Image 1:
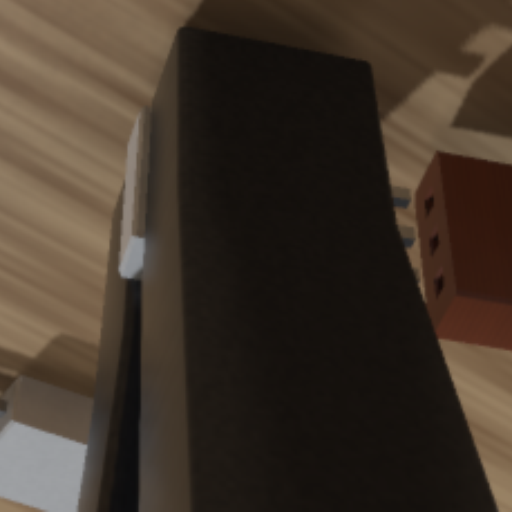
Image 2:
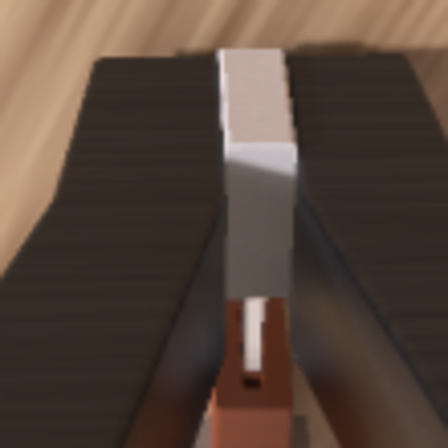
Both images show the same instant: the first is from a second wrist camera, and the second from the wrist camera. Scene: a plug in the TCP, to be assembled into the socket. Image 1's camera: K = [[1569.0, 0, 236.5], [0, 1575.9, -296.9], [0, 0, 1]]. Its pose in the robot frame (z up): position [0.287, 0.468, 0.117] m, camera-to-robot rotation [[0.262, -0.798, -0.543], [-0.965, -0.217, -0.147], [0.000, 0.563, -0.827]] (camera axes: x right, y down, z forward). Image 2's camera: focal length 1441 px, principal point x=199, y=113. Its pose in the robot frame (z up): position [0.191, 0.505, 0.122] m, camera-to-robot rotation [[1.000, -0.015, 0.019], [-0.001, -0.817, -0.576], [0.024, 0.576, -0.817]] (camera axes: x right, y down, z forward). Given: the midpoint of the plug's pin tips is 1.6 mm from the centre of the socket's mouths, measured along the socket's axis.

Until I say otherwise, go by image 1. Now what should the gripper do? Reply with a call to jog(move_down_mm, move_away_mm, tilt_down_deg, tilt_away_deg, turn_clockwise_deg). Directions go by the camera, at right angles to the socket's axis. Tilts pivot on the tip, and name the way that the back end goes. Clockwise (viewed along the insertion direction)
jog(0.0, -0.1, 0, 0, 0)
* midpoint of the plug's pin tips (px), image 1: x=412, y=237
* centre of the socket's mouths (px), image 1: x=433, y=241
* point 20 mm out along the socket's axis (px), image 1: x=171, y=194
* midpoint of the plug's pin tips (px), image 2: x=249, y=330
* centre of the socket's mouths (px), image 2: x=250, y=346
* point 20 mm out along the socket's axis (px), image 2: x=256, y=131
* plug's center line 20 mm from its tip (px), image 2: x=255, y=111
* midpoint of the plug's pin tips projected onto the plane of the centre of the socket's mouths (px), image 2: x=249, y=346
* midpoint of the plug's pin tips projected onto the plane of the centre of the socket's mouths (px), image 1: x=433, y=241
